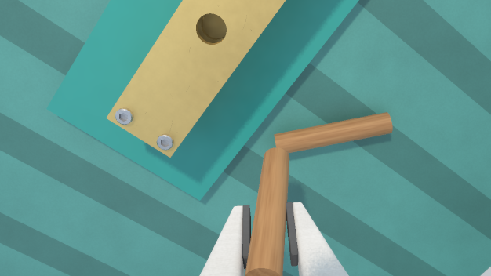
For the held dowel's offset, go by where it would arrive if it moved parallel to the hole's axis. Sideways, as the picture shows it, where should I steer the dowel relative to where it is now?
Further left
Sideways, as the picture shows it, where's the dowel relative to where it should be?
Too far right
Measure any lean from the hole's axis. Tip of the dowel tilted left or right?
Right
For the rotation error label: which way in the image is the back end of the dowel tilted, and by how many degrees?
Left, 5°
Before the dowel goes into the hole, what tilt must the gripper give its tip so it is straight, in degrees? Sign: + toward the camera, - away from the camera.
-12°
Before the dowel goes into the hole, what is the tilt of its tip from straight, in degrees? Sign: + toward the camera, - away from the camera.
+12°
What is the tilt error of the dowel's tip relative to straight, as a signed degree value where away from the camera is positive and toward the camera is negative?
-12°
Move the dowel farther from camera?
No
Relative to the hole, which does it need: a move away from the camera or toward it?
toward
